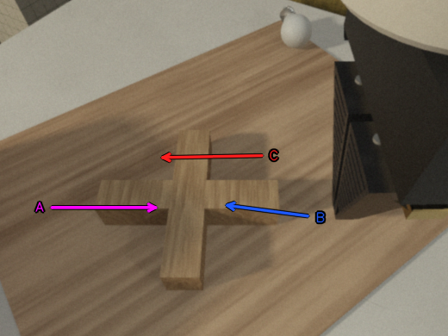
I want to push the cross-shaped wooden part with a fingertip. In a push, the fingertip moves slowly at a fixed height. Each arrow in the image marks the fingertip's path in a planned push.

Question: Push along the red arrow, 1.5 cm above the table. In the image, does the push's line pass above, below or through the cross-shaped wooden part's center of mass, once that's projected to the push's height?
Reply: Above it

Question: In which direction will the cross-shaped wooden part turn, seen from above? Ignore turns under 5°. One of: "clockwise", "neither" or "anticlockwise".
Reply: anticlockwise
